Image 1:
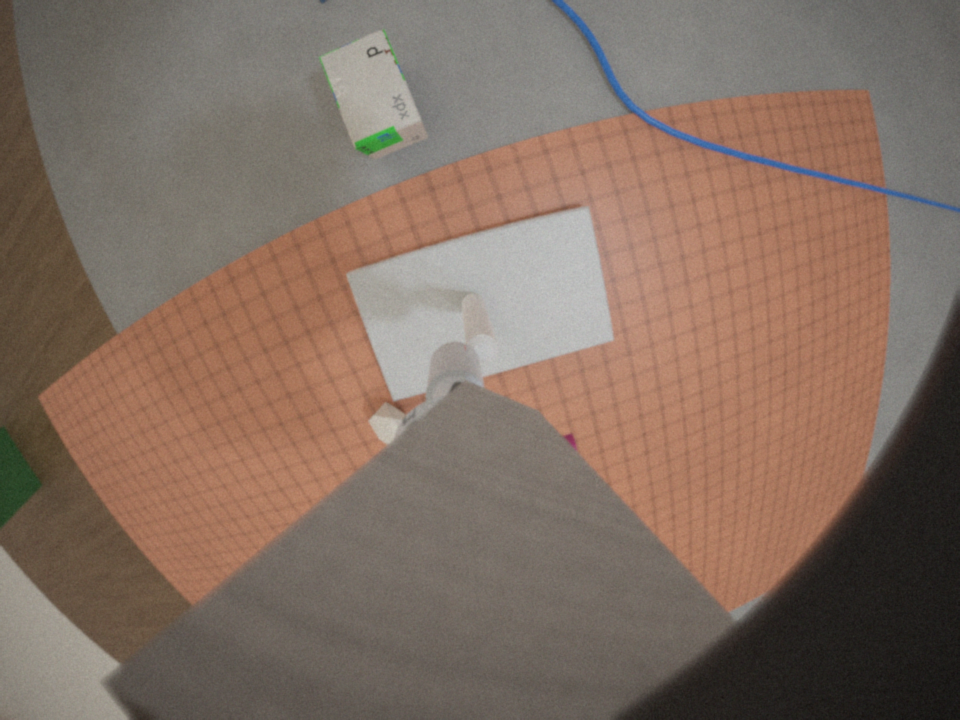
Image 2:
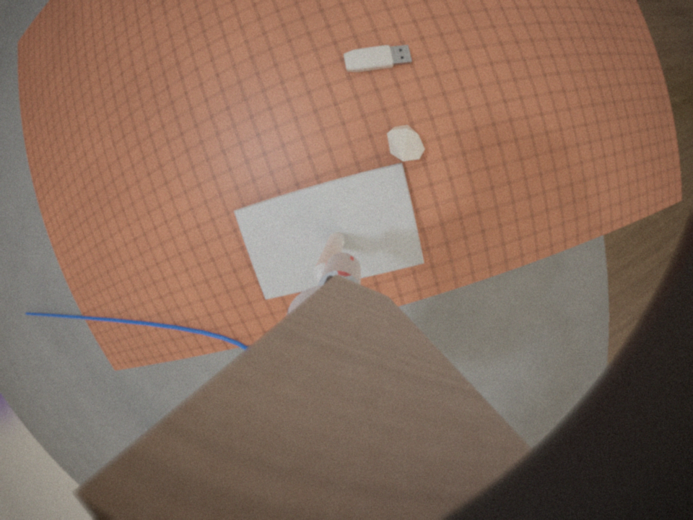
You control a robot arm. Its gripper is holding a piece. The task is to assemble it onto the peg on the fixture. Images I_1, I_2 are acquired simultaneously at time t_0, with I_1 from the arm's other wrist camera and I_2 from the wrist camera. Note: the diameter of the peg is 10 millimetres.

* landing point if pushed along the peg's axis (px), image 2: (343, 268)

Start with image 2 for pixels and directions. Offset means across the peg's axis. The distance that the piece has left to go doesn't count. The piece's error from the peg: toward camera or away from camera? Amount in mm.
Toward camera, 5.6 mm.

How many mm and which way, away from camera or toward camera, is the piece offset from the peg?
5.6 mm toward the camera.
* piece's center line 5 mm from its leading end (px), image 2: (342, 274)

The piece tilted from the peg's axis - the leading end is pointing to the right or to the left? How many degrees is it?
0°
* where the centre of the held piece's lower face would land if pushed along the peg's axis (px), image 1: (455, 363)
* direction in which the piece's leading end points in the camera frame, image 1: [-0.06, -0.37, 0.93]
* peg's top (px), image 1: (482, 352)

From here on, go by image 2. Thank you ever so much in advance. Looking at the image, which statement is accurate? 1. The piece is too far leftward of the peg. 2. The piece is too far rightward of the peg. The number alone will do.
2

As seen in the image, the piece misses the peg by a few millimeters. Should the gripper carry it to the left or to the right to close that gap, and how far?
To the left, 7.2 mm
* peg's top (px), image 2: (323, 275)
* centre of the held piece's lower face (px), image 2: (342, 269)
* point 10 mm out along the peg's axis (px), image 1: (484, 364)
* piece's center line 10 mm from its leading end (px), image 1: (455, 378)
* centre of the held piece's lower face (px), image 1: (455, 365)
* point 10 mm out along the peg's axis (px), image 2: (320, 284)
